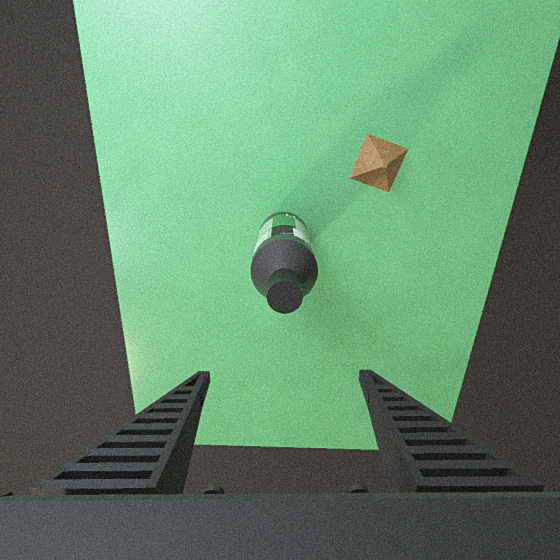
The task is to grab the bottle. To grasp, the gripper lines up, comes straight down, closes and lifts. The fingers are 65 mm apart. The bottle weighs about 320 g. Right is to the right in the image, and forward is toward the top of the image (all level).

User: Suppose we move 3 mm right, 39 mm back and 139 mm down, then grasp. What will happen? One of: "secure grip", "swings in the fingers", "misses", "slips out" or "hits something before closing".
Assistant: misses

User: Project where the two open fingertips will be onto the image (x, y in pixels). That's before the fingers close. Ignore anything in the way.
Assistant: (247, 311) and (324, 310)

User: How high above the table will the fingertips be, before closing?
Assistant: 166 mm
